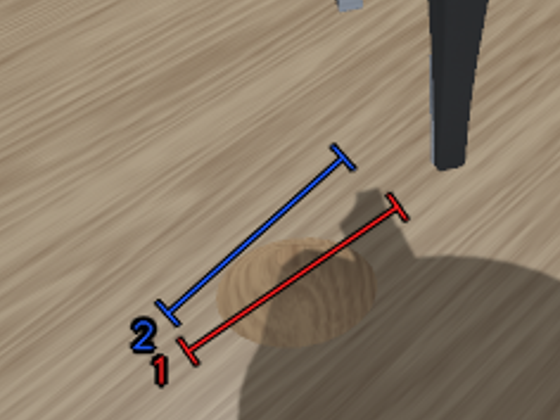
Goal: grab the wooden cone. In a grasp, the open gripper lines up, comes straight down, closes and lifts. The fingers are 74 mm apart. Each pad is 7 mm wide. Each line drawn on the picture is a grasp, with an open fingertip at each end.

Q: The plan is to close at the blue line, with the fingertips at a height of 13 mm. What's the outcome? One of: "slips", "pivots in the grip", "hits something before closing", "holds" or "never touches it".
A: never touches it
